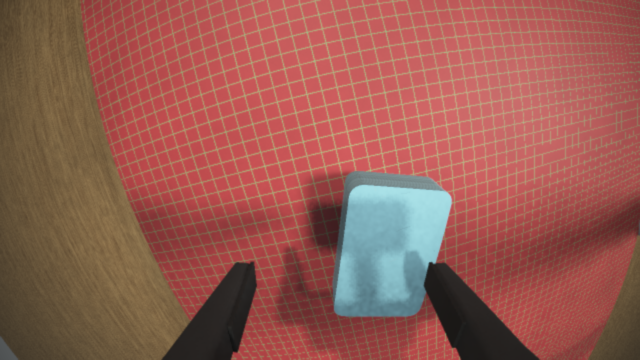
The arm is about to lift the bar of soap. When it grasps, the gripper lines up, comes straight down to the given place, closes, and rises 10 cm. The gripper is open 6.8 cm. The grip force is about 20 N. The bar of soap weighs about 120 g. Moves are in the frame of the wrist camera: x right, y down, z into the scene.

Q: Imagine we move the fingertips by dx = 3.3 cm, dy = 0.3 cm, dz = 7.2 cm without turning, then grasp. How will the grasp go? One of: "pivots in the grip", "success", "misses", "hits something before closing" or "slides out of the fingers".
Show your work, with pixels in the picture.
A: Open fingertips: [331, 243] and [433, 241]
Their height above the table: 1.0 cm
Way in: clear.
The fingers overlap it by 1.7 cm from their tips.
Width at the pads: 5.9 cm
Once gripped, the pads press on it head-on.
Weight: about 120 g
Center of mass: [386, 249], 0.3 cm horizontally from the middle of where it's gripped
The pads can hold that.
Answer: success
